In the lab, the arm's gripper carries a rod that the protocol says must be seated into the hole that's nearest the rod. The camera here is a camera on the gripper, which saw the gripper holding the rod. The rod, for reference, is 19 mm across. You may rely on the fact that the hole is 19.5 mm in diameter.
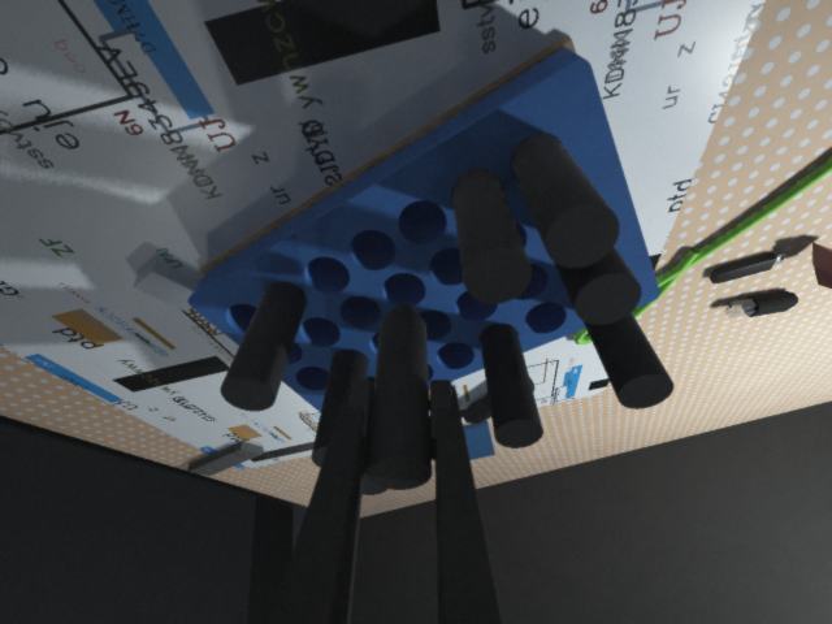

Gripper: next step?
It's lined up and straight, so slide it straight in.
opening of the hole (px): (404, 290)
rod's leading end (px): (403, 310)
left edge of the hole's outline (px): (382, 289)
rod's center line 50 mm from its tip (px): (401, 405)
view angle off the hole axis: 36 degrees
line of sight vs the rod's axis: 40 degrees
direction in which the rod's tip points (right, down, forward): [-0.02, -0.66, 0.75]
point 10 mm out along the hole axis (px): (403, 304)
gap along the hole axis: 13.9 mm
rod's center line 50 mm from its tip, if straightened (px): (399, 404)
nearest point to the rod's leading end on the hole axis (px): (403, 310)
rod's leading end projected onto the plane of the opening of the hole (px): (404, 290)
